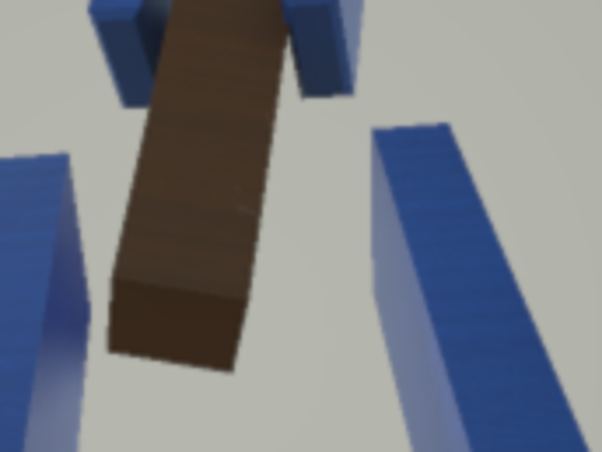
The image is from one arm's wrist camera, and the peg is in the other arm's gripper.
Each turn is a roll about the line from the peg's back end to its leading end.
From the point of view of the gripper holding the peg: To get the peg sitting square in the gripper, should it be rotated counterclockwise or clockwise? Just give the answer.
Clockwise
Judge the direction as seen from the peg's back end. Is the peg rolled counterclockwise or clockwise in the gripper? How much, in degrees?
Counterclockwise, 18 deg
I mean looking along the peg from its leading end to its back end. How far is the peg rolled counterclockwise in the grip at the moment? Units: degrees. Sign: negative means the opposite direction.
-18
